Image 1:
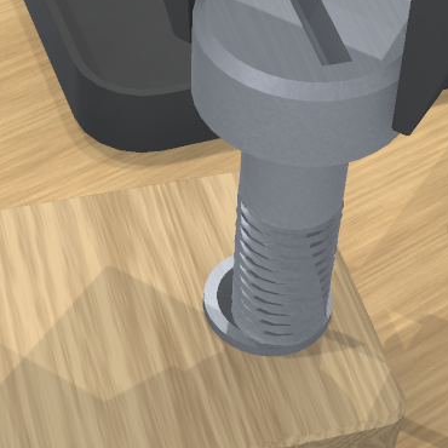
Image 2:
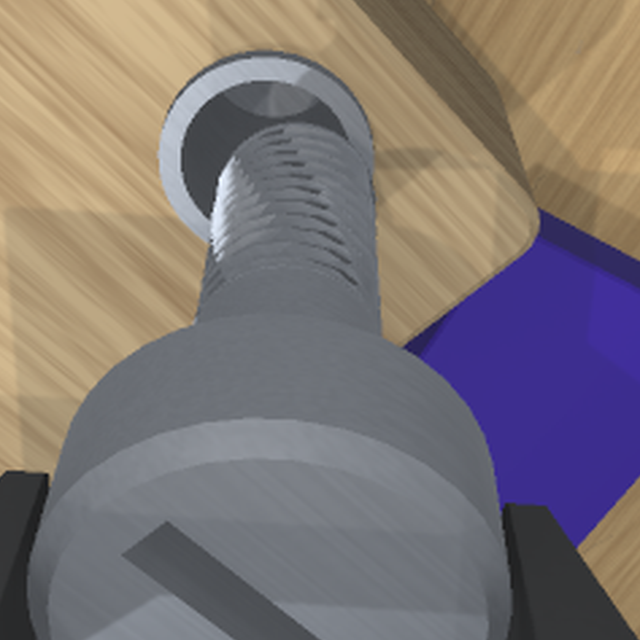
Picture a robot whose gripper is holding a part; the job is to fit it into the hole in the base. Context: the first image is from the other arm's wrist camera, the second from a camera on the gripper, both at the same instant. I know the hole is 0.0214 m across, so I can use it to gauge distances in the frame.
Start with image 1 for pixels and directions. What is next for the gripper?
Shift the part 2 mm to the left and 4 mm away from the viewer. Then slide it straight in.

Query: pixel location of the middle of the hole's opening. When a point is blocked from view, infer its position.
(268, 297)

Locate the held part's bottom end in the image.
(278, 311)

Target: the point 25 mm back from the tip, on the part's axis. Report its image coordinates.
(287, 229)

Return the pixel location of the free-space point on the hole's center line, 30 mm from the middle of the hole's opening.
(281, 197)

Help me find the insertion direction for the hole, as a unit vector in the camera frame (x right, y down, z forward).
[-0.07, 0.62, 0.78]

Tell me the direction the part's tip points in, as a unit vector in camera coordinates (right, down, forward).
[-0.05, 0.62, 0.78]

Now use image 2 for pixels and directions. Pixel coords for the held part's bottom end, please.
(296, 193)

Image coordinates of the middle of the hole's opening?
(266, 164)

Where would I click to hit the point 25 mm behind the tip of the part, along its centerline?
(290, 293)

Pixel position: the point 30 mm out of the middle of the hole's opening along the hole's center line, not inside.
(258, 279)

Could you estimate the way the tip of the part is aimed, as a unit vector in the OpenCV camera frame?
[0.03, -0.61, 0.79]

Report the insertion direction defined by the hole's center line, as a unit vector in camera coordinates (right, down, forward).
[0.01, -0.60, 0.80]

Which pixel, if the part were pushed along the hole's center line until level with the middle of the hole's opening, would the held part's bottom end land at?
(296, 189)

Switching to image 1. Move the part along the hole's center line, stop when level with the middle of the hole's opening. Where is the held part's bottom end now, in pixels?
(277, 315)

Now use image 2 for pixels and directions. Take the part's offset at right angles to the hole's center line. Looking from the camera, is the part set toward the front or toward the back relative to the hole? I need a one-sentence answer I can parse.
It is set toward the back.

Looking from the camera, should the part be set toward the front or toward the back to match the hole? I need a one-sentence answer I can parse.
It should be set toward the front.
